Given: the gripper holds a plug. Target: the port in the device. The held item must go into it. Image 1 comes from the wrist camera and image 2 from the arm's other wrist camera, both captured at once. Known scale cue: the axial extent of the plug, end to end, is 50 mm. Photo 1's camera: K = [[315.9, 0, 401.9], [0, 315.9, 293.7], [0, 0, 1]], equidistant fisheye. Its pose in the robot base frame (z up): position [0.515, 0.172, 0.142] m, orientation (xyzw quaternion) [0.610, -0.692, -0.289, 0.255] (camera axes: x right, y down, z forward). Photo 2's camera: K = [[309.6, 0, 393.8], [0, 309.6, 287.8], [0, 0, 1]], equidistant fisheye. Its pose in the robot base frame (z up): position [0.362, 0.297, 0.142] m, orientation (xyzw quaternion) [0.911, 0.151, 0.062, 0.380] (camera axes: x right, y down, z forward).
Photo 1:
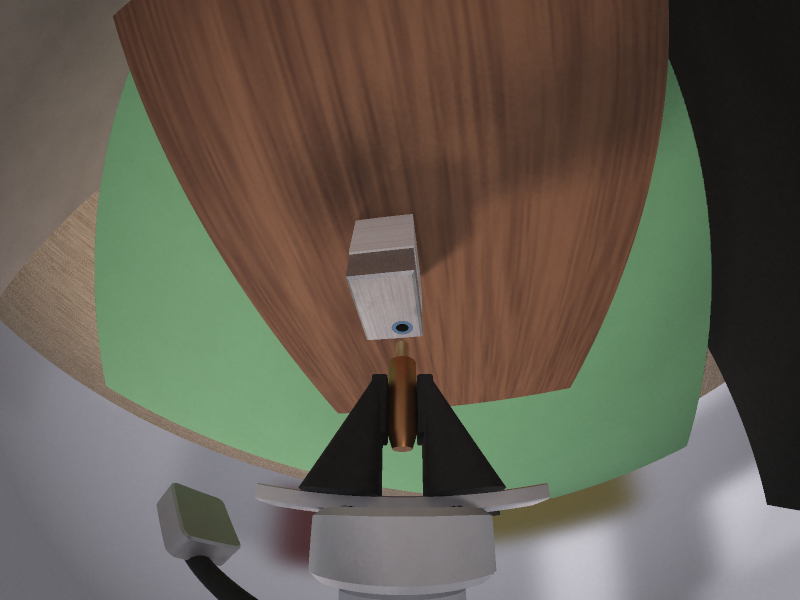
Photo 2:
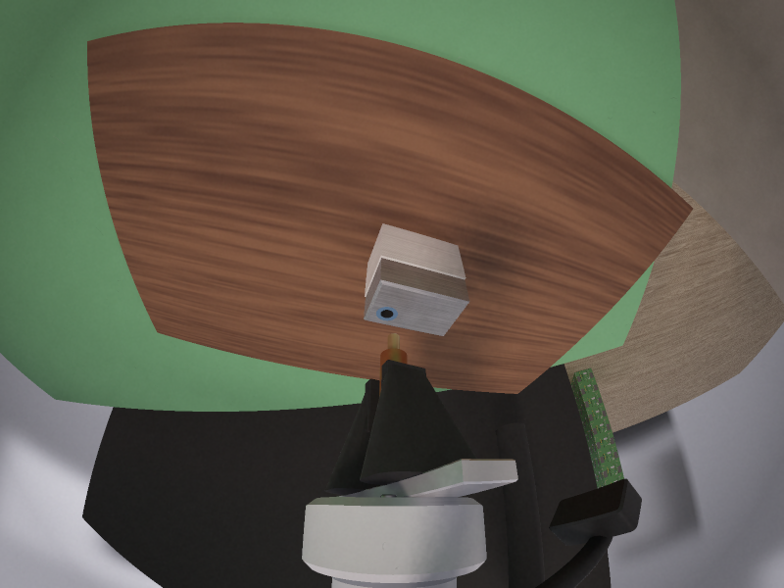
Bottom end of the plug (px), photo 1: [402, 342]
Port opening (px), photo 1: [402, 327]
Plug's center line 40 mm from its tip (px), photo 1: [402, 426]
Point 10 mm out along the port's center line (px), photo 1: [402, 344]
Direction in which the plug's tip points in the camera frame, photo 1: [0.00, -0.71, 0.70]
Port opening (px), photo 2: [386, 313]
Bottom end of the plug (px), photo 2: [393, 335]
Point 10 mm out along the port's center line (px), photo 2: [386, 330]
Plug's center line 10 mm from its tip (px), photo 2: [393, 353]
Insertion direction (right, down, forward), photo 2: [0.00, -0.71, 0.70]
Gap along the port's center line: 11.7 mm
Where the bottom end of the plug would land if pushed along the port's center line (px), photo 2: [393, 316]
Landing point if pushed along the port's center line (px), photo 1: [402, 323]
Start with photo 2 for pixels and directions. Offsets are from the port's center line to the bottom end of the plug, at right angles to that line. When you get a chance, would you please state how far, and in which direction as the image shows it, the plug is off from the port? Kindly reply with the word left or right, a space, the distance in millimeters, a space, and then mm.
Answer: right 3.3 mm
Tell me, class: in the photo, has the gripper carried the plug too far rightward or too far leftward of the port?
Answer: It has carried it too far rightward.
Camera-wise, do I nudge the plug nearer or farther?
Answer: nearer
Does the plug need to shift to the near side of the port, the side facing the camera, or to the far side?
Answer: near
